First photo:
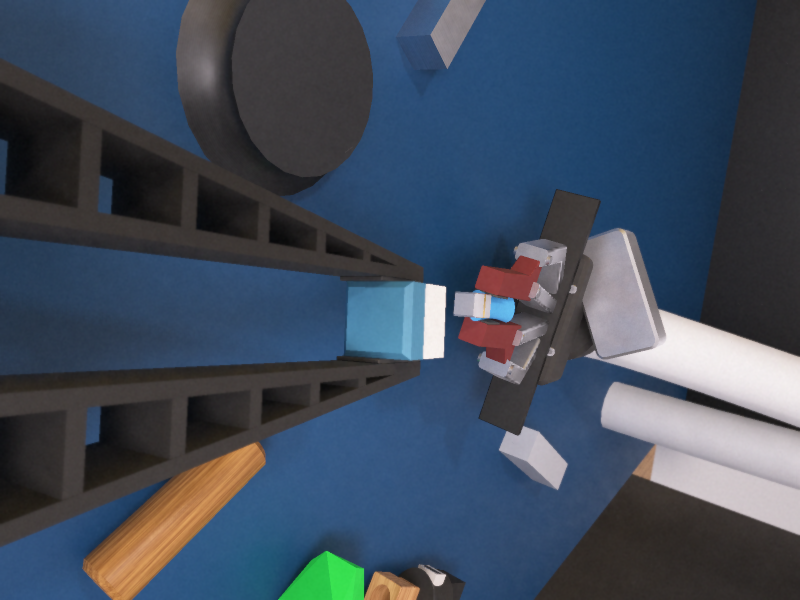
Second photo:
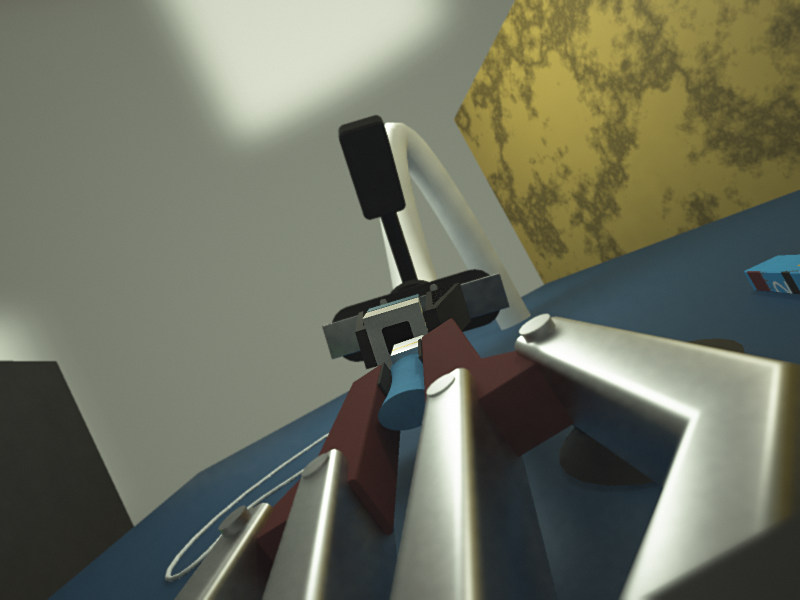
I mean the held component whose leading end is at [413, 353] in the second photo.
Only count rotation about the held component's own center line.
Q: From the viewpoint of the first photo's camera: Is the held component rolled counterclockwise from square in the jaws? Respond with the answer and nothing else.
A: Yes
